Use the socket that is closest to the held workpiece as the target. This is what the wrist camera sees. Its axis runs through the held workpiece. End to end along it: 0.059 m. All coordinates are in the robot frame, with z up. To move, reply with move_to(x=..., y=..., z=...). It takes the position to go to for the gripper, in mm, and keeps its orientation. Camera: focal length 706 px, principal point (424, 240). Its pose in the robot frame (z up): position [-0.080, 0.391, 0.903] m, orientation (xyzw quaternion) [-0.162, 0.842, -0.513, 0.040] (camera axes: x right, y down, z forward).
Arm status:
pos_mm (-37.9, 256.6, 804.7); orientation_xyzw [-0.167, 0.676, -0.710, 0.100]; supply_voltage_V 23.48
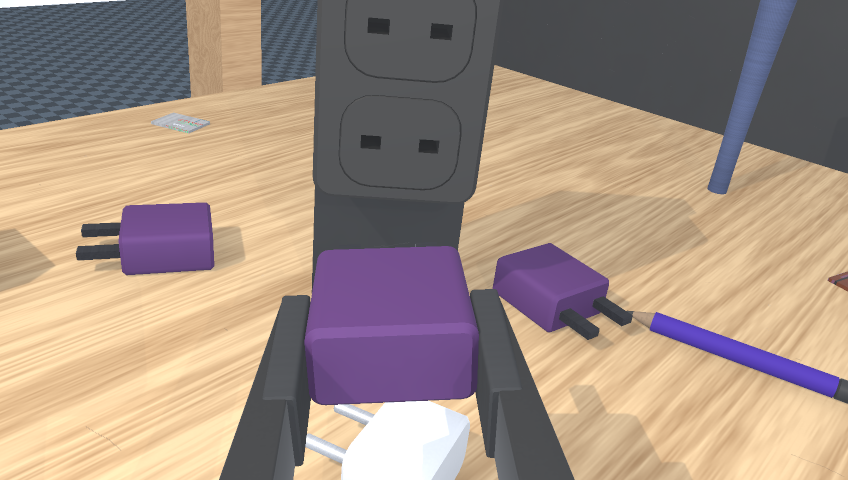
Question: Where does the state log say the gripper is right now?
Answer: (-37.9, 256.6, 804.7)
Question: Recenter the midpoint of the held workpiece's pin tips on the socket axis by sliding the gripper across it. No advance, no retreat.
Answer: move_to(x=-42.6, y=254.7, z=810.5)
